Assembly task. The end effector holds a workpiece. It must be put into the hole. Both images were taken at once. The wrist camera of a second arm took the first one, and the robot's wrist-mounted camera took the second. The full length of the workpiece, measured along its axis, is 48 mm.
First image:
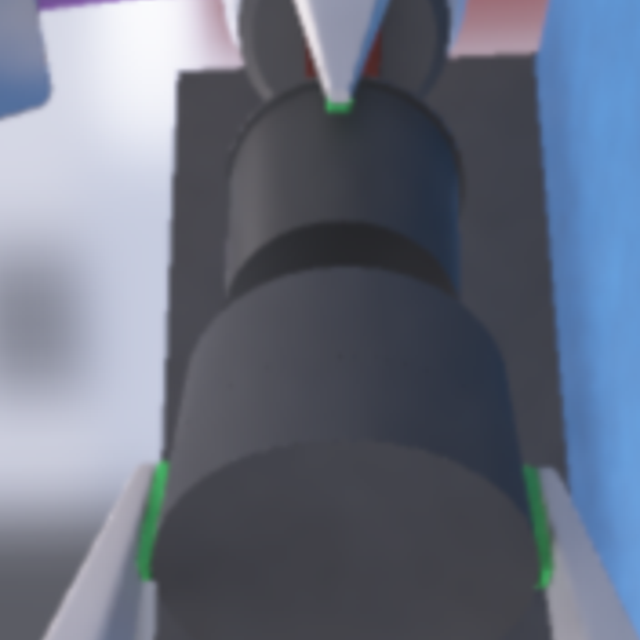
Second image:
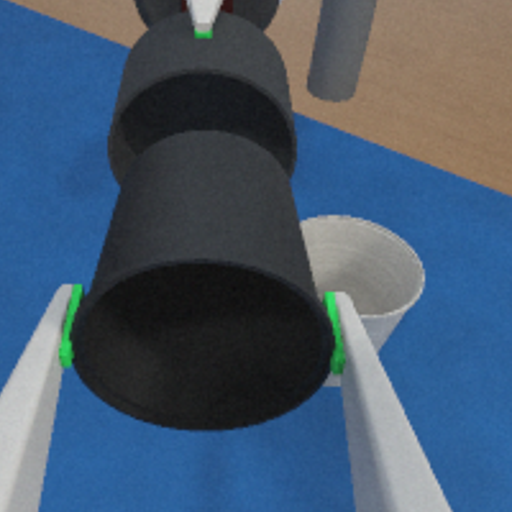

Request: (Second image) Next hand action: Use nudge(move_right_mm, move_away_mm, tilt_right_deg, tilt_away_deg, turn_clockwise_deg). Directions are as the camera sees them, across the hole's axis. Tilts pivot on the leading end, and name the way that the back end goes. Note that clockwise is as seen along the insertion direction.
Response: nudge(-1.4, 1.1, 0, 0, 0)
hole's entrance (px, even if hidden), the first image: (347, 402)
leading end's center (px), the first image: (342, 324)
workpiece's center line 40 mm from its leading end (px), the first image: (344, 210)
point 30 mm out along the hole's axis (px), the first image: (348, 295)
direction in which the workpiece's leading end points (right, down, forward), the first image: [-0.02, 0.67, -0.74]
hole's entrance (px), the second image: (202, 155)
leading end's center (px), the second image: (206, 204)
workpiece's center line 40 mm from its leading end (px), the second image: (202, 324)
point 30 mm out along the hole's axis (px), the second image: (199, 225)
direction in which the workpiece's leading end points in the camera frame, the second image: [0.02, -0.67, 0.74]
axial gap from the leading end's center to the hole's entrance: 23.1 mm
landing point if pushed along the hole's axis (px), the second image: (207, 152)
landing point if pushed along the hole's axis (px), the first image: (340, 409)
